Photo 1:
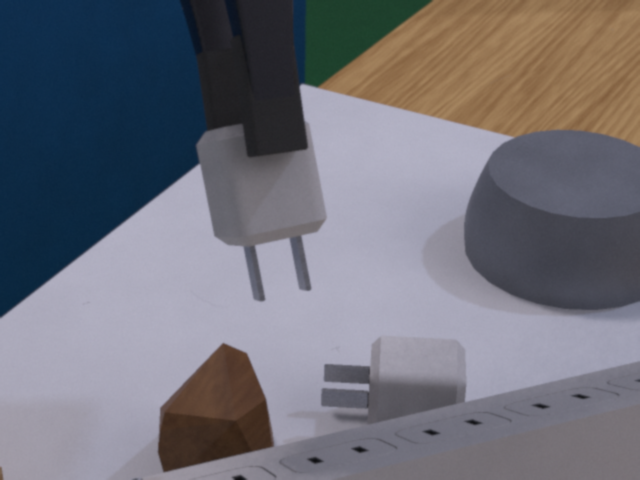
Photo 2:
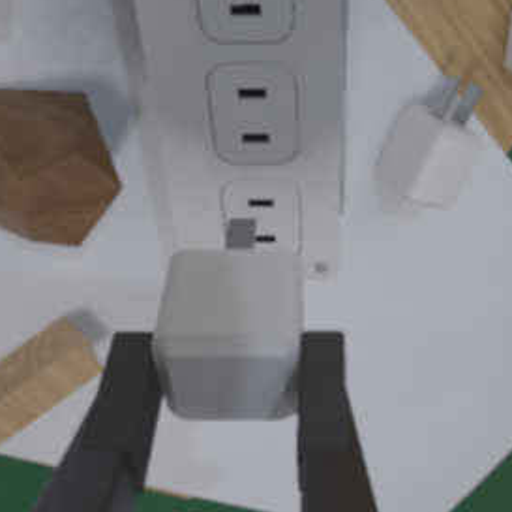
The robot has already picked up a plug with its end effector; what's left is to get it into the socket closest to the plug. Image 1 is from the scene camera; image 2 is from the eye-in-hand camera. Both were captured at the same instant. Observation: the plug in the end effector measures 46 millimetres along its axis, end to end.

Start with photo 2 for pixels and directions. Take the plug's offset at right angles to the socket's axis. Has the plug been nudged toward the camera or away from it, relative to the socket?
Away from it

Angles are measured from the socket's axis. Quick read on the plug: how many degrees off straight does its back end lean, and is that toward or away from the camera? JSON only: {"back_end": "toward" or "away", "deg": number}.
{"back_end": "away", "deg": 2}

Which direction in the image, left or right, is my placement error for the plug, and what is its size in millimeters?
Right, 2 mm

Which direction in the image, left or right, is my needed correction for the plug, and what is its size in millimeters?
Left, 2 mm
